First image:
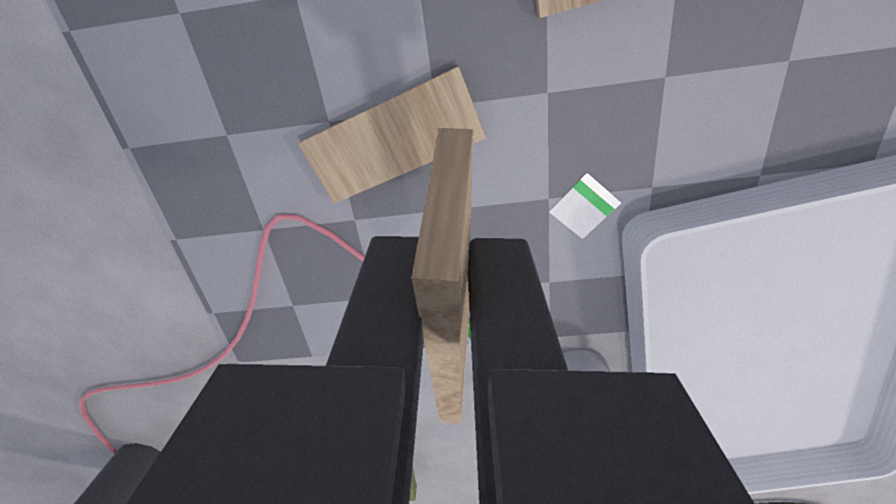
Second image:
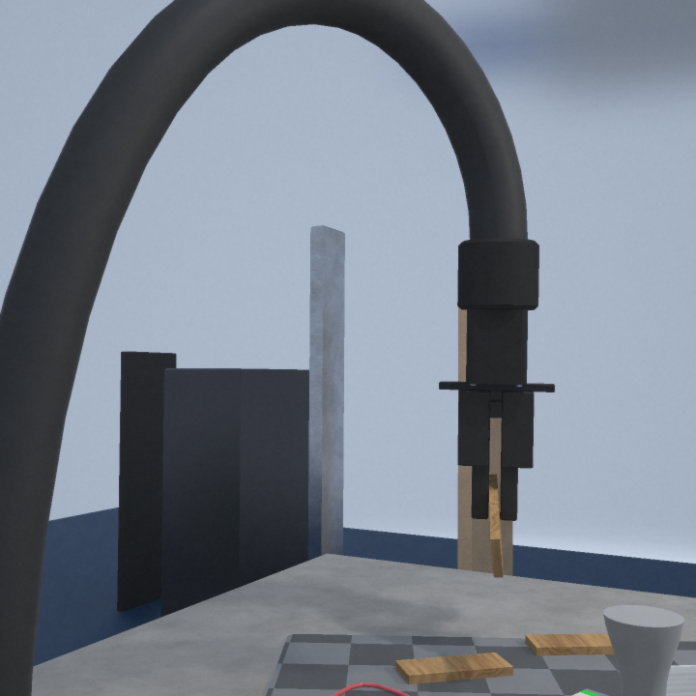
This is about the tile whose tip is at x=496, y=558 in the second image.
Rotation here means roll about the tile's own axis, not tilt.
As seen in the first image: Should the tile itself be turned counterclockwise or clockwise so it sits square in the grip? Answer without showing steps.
Counterclockwise
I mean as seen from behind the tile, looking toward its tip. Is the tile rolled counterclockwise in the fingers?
No
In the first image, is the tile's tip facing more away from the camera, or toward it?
Away
